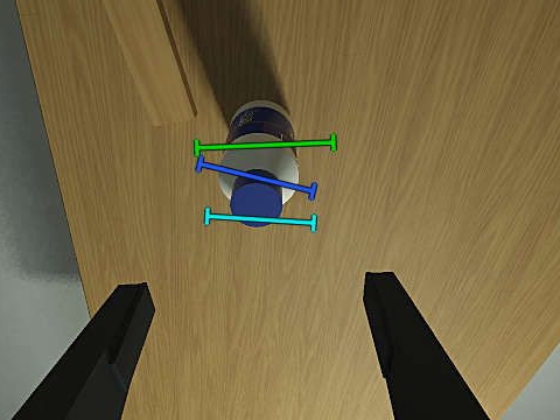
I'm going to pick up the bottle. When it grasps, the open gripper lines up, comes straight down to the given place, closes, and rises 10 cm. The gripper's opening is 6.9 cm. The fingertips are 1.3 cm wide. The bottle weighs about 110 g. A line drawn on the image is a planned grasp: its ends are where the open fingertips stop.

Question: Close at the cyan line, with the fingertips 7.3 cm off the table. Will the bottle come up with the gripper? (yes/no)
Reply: no
